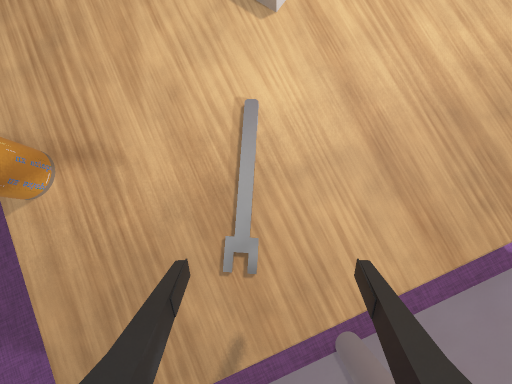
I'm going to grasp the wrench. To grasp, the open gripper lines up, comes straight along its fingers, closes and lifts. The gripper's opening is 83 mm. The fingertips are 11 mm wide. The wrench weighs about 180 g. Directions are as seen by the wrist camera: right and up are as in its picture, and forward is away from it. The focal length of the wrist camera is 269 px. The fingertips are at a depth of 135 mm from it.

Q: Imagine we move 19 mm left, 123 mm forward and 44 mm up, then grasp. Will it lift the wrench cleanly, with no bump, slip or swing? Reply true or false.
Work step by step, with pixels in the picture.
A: Open fingertips: [200, 185] and [287, 184]
Their height above the table: 9 mm
Way in: clear.
The fingers overlap it by 3 mm from their tips.
Width at the pads: 13 mm
Once gripped, the pads press on it about 5° from head-on.
Weight: about 180 g
Center of mass: [245, 190]
The pads can hold that.
Answer: true

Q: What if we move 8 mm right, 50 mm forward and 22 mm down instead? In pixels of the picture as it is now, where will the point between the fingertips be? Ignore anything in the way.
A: [278, 278]

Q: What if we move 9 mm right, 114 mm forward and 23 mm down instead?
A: [274, 257]

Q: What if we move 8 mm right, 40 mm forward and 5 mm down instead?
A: [280, 256]

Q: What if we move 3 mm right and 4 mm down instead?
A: [276, 274]
